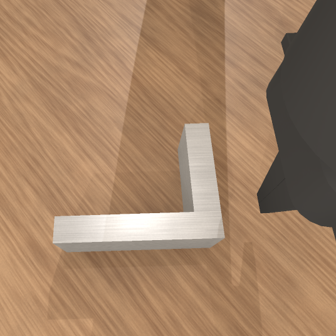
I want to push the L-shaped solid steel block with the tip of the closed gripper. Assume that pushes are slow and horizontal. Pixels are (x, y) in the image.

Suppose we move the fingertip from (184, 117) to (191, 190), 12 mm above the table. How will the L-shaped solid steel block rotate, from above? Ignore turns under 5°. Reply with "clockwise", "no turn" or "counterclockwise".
clockwise

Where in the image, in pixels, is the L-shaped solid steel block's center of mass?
(161, 210)
